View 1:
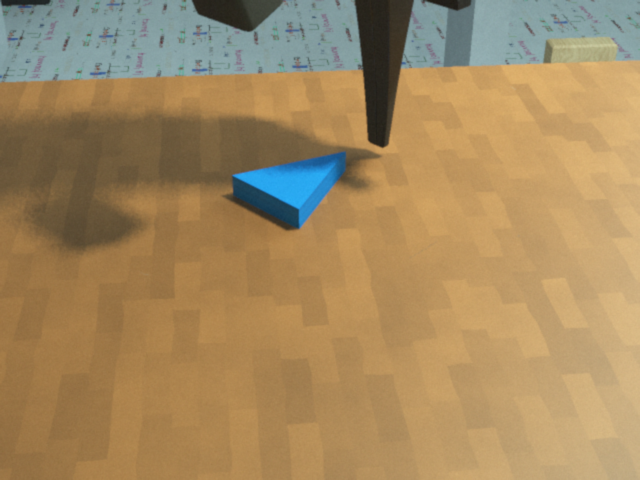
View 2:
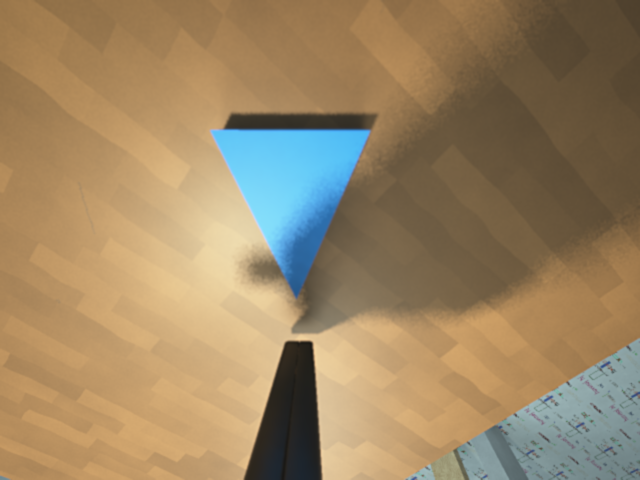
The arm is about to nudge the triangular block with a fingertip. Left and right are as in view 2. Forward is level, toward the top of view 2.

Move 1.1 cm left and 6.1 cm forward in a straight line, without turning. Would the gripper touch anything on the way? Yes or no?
Yes
